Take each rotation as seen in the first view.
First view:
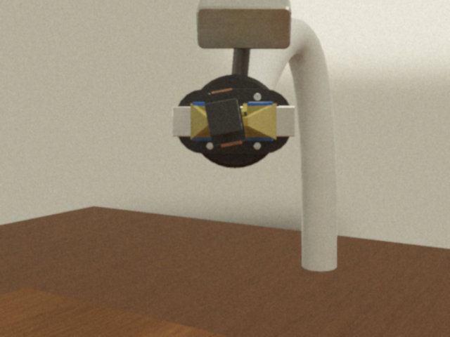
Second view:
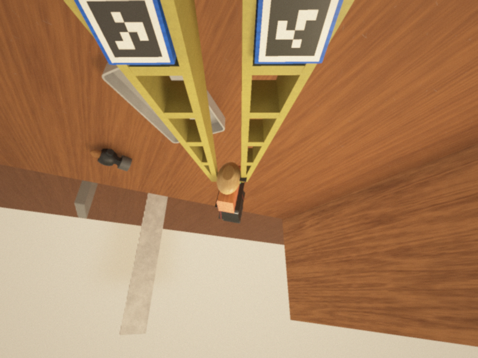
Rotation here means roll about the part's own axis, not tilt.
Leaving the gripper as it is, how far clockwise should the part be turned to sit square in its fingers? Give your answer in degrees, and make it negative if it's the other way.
10

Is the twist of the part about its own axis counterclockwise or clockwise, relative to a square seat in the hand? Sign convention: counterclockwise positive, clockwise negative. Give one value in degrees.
10
